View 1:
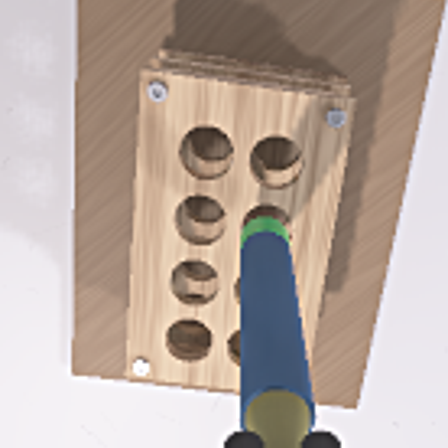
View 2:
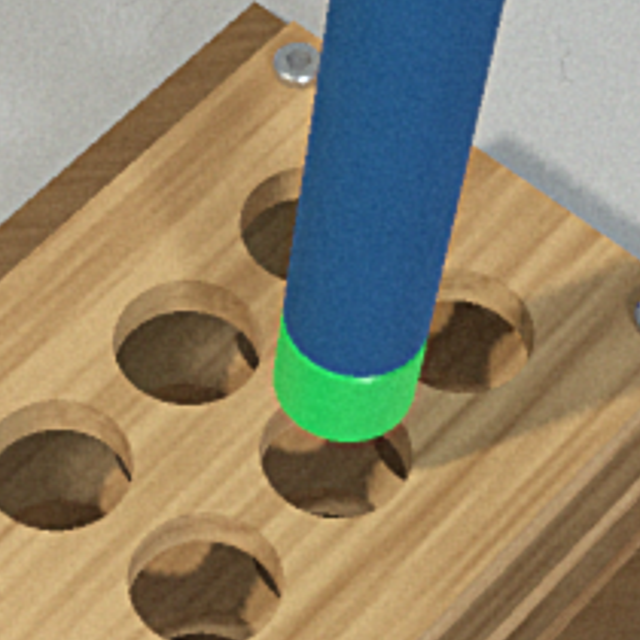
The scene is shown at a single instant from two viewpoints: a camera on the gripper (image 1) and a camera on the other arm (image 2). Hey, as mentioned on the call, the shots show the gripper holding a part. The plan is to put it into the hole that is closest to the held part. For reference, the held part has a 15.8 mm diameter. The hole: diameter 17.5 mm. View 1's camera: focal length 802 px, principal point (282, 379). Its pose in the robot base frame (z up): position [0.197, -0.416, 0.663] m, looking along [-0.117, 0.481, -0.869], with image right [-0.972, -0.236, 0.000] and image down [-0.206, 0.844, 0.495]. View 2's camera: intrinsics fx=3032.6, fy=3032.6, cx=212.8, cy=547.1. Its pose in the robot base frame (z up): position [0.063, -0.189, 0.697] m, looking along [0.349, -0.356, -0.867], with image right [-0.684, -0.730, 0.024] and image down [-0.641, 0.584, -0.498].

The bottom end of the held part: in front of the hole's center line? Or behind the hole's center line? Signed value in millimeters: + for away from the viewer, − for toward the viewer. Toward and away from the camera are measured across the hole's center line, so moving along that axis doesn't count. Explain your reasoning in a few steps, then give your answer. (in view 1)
View 1: leading end at (264, 239), hole at (266, 229)
View 2: leading end at (343, 384), hole at (335, 452)
Let g be the gap along the axis, d the offset away from view 1's camera, and s the offset to the right in view 1
s ≈ -0.6 mm
In view 1 it looks 3.1 mm out along the axis: 0.33 g + 0.94 d = 3.1
In view 2 it looks 7.5 mm out along the axis: 0.53 g - 0.73 d - 0.43 s = 7.5
Solving: g = 12.3 mm, d = -1.0 mm
=> -1.0

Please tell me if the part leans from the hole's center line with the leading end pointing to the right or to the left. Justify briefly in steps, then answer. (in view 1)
Leading end at (264, 239)
50 mm back along its center line: (269, 304)
If it were straight, that would be at (260, 304)
The difference has a component of 8.4 px to the right
At about 3.75 px/mm, that's 8.4 / 3.75 = 2.2 mm
Its back end leans asin(2.2 / 50) = 3° that way, so its leading end points to the left
=> left

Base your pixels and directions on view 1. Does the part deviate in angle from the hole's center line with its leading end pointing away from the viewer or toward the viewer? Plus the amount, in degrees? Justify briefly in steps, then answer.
Leading end at (264, 239)
50 mm back along its center line: (269, 304)
If it were straight, that would be at (260, 304)
The difference has a component of 0.6 px toward the viewer
At about 3.46 px/mm, that's 0.6 / 3.46 = 0.2 mm
Its back end leans asin(0.2 / 50) = 0° that way
=> 0°

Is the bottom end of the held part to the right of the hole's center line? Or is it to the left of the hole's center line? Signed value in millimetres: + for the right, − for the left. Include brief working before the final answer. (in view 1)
Leading end at (264, 239), hole at (266, 229)
Gap along the axis ≈ 12.2 mm
Pushed straight in, it lands at (265, 226)
Its miss has a component of 1.9 px to the left
Scale that way ≈ 2.99 px/mm
Offset = 1.9 / 2.99 = 0.6 mm
=> -0.6
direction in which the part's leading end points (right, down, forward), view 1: [-0.04, -0.49, 0.87]
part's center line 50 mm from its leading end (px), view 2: (395, 111)
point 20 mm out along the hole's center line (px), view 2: (346, 354)
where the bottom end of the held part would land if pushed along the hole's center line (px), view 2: (336, 443)

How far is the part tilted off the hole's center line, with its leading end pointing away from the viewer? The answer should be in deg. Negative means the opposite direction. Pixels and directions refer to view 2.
1
